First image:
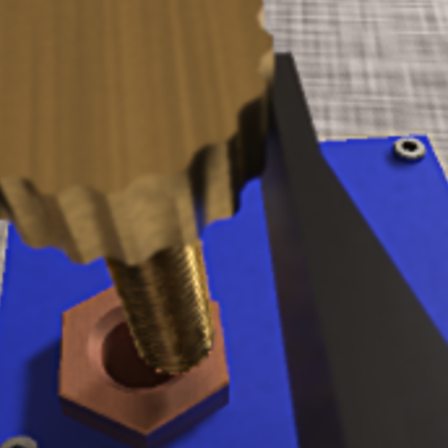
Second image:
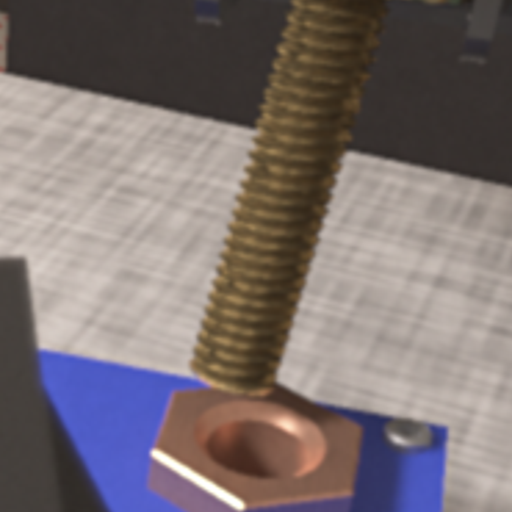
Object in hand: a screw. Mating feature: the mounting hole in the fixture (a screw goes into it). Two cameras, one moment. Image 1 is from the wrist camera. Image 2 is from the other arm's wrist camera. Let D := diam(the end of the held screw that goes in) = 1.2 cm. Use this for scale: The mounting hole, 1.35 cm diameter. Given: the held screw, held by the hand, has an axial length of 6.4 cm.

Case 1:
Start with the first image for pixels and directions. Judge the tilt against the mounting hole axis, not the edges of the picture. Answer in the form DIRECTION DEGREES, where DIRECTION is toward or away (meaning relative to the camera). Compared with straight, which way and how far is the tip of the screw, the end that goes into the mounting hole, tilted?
away 13.3
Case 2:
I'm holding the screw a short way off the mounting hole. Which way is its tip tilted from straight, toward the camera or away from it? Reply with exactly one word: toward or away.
away
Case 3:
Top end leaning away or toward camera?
toward
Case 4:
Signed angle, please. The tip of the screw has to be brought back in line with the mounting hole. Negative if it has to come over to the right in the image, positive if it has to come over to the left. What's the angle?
5.5°
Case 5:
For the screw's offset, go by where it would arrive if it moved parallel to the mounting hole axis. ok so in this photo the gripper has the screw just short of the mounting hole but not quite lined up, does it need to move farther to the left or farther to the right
farther to the left
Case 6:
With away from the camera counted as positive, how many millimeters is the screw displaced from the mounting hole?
-3.4 mm
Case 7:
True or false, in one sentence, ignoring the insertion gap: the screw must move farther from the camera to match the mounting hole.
True, it must move farther from the camera.
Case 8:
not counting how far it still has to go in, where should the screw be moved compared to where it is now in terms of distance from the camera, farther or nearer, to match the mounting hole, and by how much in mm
farther, 3.4 mm
